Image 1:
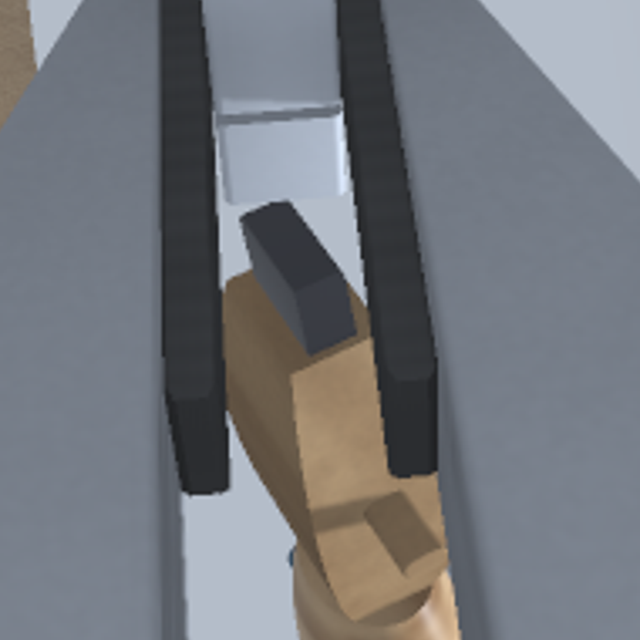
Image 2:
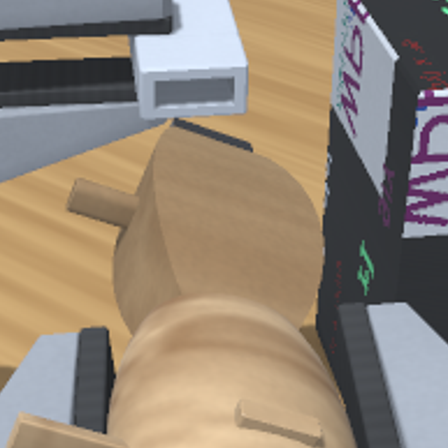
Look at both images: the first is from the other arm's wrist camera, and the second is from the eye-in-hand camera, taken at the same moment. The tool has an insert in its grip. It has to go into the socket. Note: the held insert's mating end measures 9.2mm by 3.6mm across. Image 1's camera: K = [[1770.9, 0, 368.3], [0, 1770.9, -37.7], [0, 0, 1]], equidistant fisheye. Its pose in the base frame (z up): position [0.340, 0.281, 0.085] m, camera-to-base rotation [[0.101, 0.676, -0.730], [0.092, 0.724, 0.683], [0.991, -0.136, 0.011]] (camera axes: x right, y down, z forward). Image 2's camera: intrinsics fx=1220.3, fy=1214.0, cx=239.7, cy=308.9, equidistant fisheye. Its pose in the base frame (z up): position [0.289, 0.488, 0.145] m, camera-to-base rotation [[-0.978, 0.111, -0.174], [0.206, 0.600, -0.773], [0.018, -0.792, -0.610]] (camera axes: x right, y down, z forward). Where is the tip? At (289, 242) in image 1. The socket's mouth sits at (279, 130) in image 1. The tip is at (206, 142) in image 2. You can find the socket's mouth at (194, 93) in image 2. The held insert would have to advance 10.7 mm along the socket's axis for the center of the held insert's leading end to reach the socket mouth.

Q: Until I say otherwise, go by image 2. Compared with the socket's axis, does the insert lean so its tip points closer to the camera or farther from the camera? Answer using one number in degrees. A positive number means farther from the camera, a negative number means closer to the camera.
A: 6.8
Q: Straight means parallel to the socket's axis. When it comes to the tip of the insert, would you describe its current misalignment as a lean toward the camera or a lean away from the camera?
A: Away
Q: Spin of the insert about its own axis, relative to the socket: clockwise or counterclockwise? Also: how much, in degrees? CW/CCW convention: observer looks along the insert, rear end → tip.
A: 21.9° clockwise
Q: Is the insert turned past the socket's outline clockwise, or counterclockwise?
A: clockwise
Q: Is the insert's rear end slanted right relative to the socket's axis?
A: no
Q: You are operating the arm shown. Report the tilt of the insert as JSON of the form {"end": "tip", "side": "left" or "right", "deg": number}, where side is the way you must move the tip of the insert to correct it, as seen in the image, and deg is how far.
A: {"end": "tip", "side": "left", "deg": 3.6}
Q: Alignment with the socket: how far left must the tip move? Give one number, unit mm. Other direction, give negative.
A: 0.1
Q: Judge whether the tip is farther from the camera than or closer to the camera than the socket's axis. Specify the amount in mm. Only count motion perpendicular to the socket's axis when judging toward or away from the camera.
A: 0.0 mm
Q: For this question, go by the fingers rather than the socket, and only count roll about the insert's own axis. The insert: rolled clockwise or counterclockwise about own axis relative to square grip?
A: clockwise
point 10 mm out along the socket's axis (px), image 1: (288, 236)
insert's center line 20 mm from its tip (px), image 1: (334, 431)
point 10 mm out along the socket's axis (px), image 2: (205, 139)
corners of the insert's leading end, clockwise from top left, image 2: (175, 117), (249, 142), (237, 167), (163, 143)
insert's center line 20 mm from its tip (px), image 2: (215, 240)
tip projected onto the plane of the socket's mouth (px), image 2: (195, 92)
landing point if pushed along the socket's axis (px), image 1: (280, 129)
